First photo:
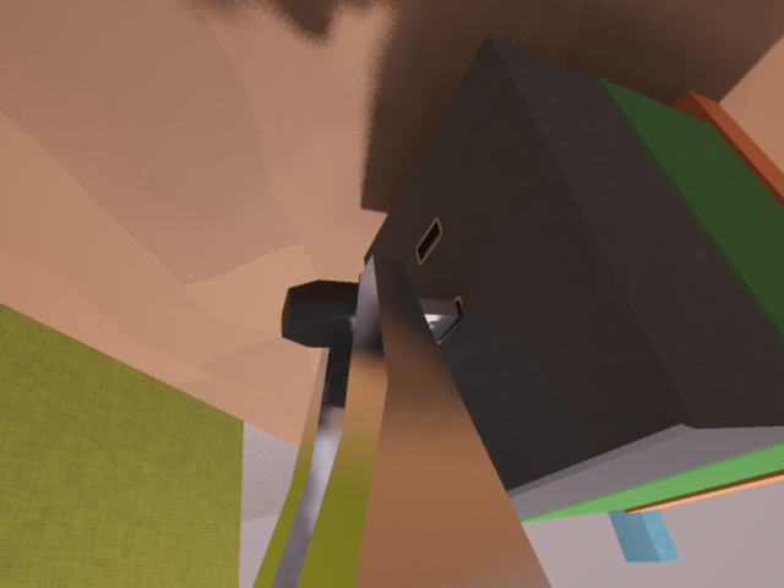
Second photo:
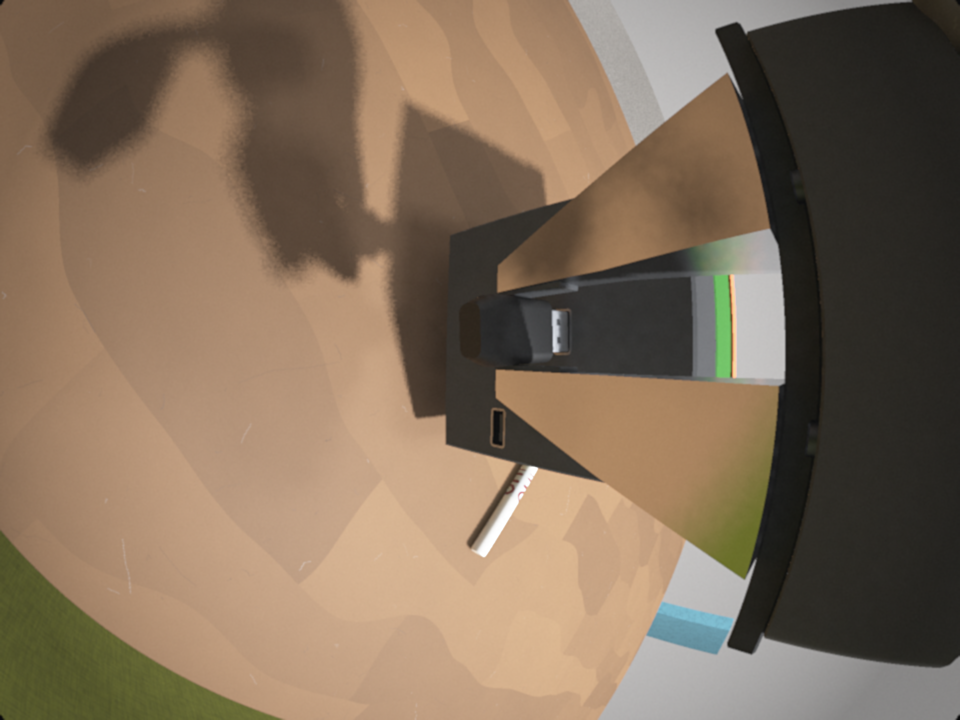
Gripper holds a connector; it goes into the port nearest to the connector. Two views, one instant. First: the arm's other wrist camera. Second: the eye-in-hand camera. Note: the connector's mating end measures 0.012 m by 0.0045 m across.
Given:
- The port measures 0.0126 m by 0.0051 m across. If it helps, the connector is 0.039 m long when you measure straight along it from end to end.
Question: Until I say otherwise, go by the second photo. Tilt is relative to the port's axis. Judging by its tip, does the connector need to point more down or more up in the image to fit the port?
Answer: down
